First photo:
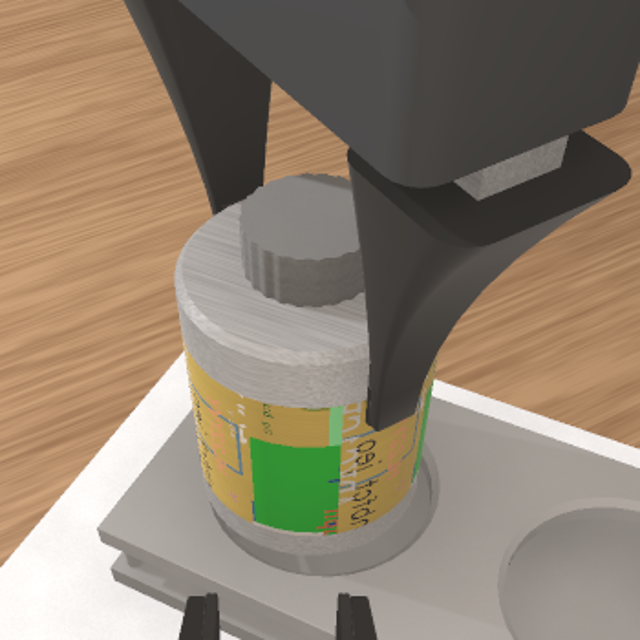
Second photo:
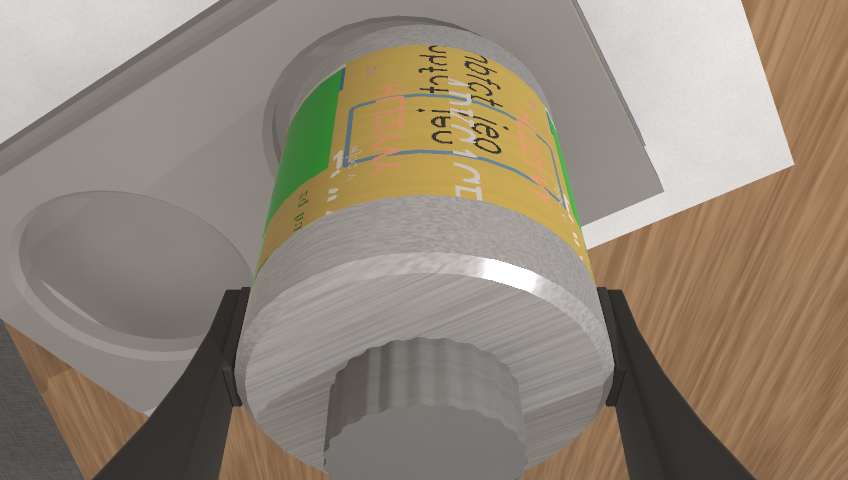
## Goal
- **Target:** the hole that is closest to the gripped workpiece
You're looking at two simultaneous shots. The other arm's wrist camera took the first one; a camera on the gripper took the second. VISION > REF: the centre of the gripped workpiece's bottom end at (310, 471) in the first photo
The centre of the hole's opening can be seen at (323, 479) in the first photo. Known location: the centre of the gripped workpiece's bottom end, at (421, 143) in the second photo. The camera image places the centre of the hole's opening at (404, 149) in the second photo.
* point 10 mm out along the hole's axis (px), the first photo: (323, 456)
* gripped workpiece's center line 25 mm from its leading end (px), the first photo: (310, 411)
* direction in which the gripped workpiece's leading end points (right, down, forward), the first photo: [0.03, 0.58, 0.81]
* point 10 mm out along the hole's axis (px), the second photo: (403, 174)
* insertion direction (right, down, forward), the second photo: [0.00, -0.67, 0.75]
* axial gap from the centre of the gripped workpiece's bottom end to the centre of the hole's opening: 0.4 mm
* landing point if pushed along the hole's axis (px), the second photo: (421, 142)
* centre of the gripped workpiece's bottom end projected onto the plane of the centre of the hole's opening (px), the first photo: (310, 472)
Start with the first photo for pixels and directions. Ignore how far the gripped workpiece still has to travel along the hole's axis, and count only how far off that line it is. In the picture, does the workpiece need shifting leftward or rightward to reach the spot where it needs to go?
It needs shifting rightward.
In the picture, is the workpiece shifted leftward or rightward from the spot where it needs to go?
It's shifted leftward.
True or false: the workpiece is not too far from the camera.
False
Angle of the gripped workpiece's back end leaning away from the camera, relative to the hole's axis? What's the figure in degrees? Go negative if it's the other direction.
0
